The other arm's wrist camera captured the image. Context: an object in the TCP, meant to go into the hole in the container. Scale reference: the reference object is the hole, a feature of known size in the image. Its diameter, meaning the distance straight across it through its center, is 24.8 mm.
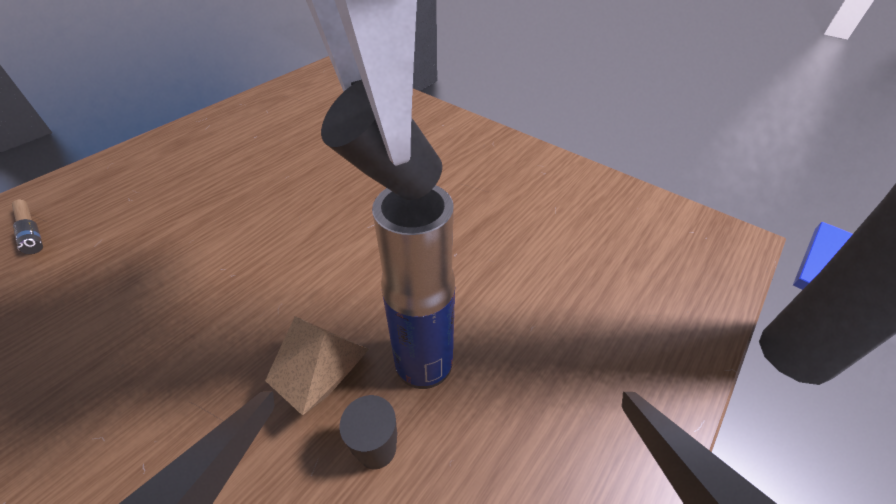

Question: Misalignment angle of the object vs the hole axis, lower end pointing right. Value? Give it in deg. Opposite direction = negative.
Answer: +32
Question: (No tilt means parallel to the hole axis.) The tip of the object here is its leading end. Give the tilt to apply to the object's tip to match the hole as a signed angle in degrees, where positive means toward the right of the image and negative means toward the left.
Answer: -32°
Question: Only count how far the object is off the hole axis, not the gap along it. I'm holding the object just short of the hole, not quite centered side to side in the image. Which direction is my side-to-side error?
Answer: Rightward.
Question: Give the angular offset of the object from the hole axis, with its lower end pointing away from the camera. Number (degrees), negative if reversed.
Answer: +11
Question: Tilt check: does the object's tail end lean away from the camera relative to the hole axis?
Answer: no
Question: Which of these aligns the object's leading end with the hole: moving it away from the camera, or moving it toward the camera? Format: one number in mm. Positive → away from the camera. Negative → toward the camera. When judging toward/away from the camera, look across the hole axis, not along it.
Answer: -2
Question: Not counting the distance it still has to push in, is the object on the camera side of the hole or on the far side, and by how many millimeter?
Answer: On the far side, 2 mm.
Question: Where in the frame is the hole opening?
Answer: [412, 205]
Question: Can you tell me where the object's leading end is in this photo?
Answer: [418, 176]
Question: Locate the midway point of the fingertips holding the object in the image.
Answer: [382, 145]
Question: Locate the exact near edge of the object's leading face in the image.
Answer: [422, 196]
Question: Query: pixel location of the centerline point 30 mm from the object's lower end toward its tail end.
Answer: [366, 125]
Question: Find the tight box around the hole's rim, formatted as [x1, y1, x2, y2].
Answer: [381, 185, 444, 227]
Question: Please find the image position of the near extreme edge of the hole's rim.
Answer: [414, 227]
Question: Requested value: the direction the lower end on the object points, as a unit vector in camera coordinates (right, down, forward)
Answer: [0.51, 0.41, 0.76]
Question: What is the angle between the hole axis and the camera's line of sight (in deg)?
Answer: 49°
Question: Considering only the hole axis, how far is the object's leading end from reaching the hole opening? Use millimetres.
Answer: 13 mm
